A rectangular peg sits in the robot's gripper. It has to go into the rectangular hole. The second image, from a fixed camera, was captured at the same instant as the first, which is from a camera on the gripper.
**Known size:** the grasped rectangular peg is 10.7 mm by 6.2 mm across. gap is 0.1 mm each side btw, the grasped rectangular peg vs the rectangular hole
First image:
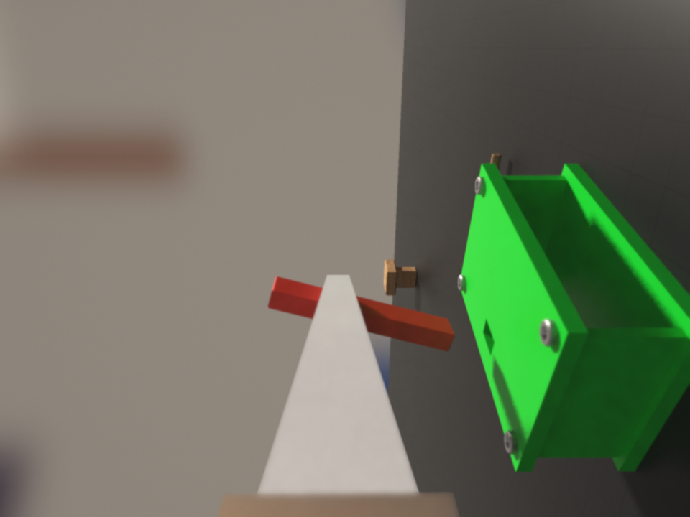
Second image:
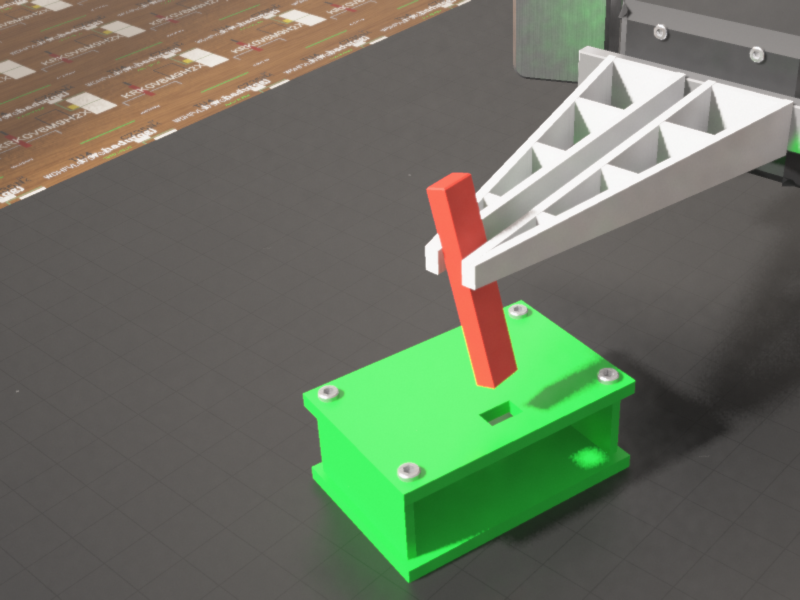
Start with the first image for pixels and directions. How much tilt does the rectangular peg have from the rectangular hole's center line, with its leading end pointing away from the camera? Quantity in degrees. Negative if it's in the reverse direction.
8
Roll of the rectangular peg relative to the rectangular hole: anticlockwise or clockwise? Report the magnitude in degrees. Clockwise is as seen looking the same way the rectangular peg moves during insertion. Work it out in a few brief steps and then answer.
Across its leading end, its midline runs from [446, 342] to [451, 327]
Matched to the rectangular hole, that would run from [445, 340] to [452, 329]
So it's rolled about 16° anticlockwise
Answer: anticlockwise, 16°
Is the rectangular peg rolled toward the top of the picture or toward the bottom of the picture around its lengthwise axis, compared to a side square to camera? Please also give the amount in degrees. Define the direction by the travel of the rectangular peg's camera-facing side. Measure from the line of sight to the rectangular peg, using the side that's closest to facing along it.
down, 26°
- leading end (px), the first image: [449, 335]
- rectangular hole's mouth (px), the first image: [488, 337]
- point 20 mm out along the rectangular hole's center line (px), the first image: [426, 337]
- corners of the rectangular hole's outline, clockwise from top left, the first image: [486, 317], [494, 342], [490, 356], [482, 332]
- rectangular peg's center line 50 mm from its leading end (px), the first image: [298, 298]
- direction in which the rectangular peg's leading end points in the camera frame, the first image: [0.96, 0.25, 0.11]
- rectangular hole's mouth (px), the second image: [500, 413]
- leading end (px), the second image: [497, 378]
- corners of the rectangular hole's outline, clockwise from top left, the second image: [478, 414], [509, 400], [523, 411], [492, 426]
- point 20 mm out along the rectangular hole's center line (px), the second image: [500, 355]
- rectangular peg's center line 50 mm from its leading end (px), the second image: [456, 211]
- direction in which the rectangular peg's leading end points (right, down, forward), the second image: [0.25, 0.89, 0.38]
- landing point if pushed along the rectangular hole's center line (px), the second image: [498, 414]
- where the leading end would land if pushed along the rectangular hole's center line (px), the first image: [487, 334]
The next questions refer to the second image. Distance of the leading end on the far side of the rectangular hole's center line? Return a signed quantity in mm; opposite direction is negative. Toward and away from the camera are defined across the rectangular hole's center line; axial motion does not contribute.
-0.6
